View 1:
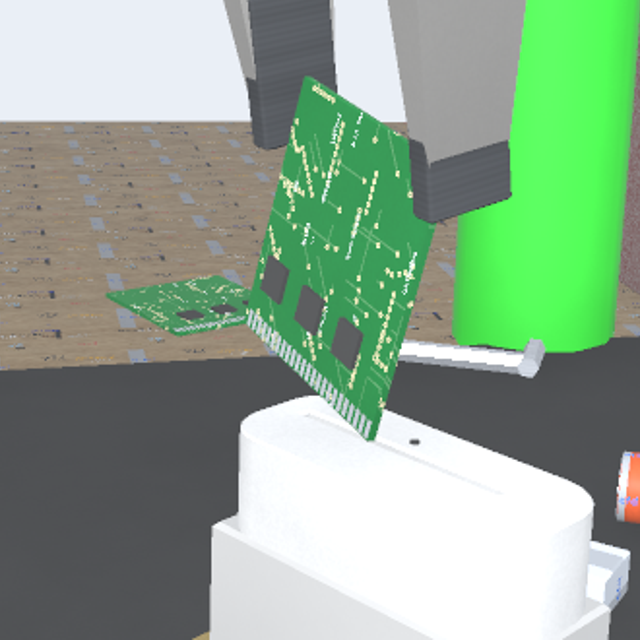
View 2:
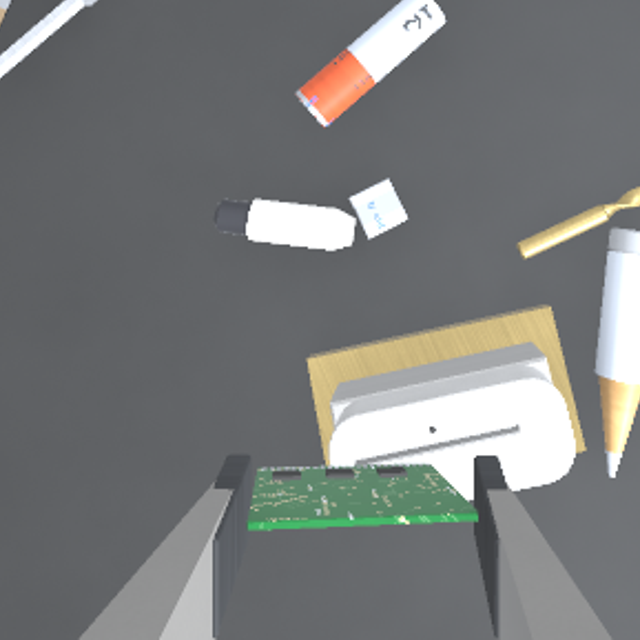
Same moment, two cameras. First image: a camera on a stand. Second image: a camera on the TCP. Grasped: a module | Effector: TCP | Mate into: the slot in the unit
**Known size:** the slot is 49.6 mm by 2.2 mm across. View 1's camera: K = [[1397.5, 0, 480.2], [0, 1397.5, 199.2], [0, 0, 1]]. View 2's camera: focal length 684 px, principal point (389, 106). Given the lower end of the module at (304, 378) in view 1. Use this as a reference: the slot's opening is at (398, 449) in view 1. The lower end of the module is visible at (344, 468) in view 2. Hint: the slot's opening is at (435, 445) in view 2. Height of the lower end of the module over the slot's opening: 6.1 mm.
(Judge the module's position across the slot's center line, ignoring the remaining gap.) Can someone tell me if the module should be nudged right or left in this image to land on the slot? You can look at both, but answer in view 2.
It should be nudged right.

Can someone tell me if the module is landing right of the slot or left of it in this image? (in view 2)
It's landing left of it.

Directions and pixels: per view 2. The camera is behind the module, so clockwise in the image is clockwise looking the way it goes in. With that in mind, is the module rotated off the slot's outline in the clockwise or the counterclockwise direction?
It's rotated off in the clockwise direction.

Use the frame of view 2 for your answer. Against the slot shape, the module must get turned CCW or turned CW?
CCW

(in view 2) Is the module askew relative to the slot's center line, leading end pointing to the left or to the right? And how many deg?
9 degrees left

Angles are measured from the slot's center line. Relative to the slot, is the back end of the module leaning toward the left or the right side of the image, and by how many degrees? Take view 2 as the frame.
Toward the right side, 9 degrees

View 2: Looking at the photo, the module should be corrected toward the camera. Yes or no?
Yes

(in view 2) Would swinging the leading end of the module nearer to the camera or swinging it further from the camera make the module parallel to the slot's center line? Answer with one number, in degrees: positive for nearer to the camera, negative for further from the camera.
8

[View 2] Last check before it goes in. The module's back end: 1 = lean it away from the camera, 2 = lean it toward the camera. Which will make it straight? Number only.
1
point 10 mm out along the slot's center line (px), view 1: (401, 398)
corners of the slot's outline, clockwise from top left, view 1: (301, 413), (309, 410), (506, 490), (498, 493)
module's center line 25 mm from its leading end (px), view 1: (335, 262)
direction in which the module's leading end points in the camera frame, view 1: [-0.27, 0.92, 0.28]
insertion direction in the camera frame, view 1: [-0.06, 0.97, 0.22]
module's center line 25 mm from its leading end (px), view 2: (353, 488)
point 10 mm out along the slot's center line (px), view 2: (436, 457)
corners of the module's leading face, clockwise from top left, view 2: (259, 467), (427, 462), (427, 468), (259, 474)
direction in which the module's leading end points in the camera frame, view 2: [-0.14, 0.29, 0.95]
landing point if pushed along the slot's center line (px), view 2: (347, 461)
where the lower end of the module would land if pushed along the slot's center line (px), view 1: (303, 407)
